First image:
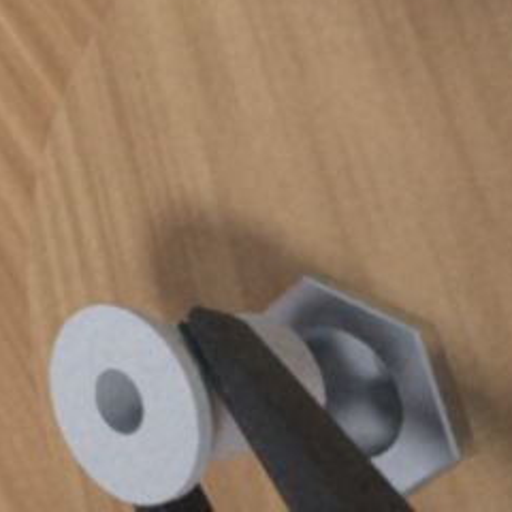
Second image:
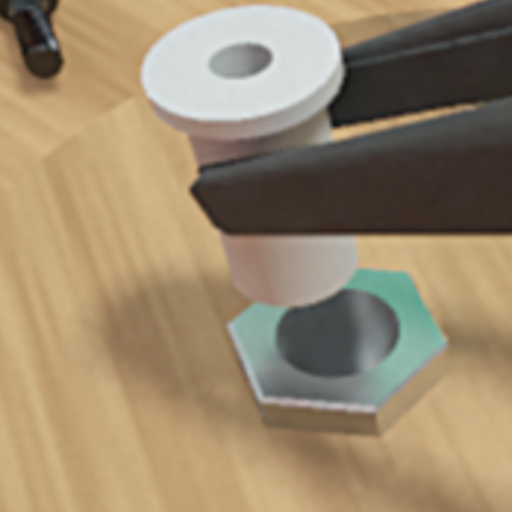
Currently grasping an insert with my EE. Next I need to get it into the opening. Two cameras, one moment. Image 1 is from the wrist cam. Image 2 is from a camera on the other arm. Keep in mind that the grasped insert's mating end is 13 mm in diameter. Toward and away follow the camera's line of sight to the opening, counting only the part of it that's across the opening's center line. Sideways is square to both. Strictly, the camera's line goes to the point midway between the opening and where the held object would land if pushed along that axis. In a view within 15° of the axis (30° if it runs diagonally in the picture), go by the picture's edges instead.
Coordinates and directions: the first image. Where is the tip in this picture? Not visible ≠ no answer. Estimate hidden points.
(265, 377)
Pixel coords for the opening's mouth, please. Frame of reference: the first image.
(337, 391)
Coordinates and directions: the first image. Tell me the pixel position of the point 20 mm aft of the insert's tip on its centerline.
(143, 397)
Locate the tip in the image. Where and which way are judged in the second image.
(295, 263)
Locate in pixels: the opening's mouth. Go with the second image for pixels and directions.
(337, 331)
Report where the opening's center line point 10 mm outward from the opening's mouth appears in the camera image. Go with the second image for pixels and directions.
(326, 262)
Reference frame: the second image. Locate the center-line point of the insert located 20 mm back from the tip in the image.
(250, 96)
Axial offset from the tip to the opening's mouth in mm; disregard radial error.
8.5 mm
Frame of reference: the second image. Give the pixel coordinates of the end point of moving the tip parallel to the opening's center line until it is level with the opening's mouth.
(306, 322)
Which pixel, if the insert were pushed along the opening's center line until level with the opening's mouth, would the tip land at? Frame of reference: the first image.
(306, 364)
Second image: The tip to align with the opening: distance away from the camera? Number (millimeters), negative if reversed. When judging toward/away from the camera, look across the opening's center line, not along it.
-2.1
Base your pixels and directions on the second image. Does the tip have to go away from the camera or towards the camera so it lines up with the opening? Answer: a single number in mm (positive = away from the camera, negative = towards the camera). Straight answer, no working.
-2.1
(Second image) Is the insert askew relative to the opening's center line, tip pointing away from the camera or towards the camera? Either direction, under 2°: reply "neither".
Towards
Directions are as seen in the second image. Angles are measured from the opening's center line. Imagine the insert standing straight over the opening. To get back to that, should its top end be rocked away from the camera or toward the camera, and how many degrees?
Toward the camera, 2.7 degrees.
